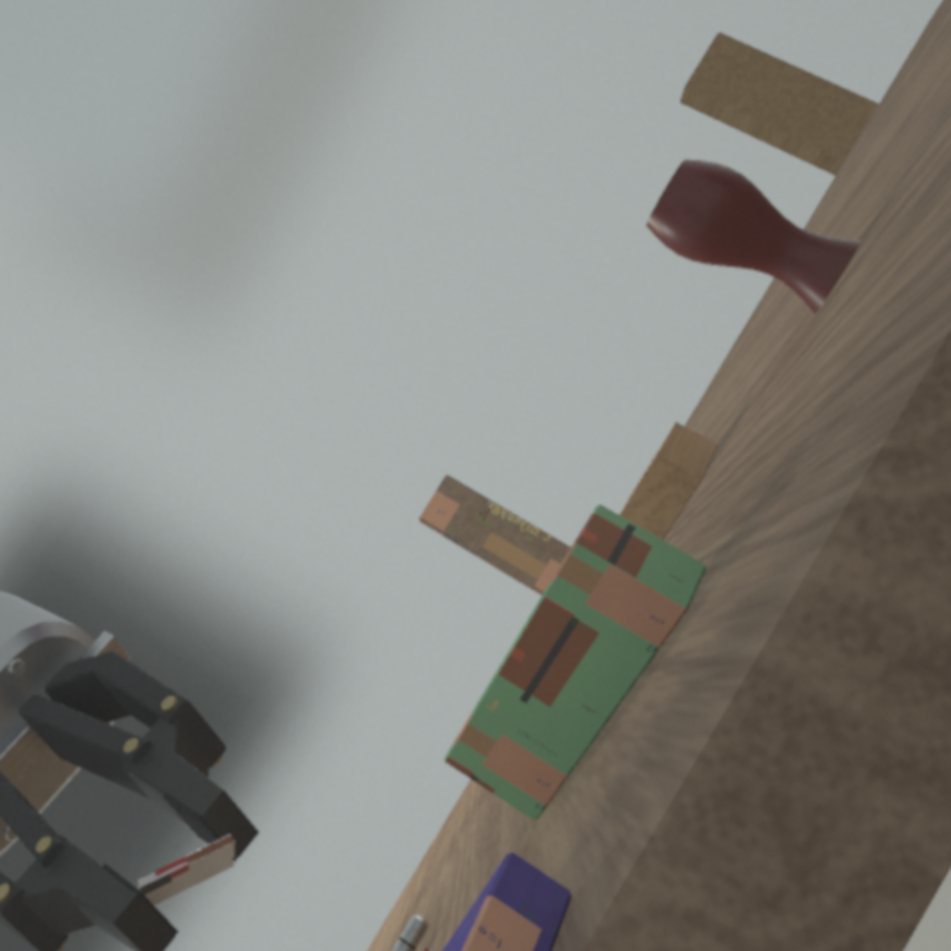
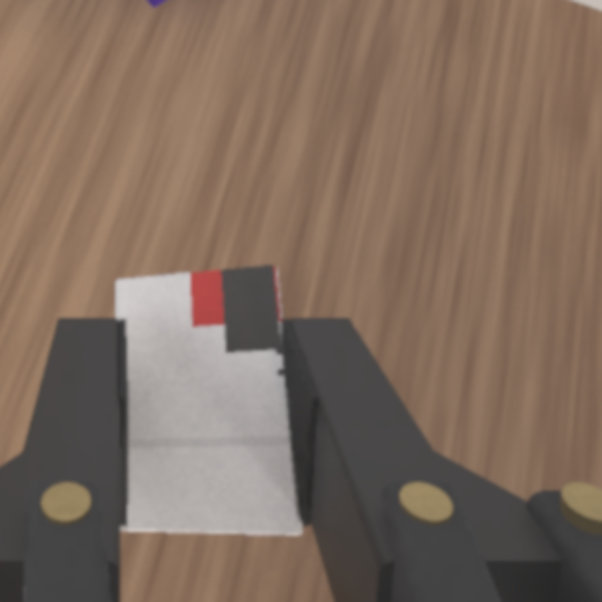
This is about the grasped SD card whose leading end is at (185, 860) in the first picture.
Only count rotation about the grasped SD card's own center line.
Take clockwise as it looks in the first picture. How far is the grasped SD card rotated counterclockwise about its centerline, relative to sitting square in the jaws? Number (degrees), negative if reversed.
-25

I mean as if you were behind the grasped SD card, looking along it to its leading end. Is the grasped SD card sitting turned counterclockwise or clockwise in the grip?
counterclockwise

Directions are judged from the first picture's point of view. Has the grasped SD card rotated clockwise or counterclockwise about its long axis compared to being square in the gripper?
clockwise

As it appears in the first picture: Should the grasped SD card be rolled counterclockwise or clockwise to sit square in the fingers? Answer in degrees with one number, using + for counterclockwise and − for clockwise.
25
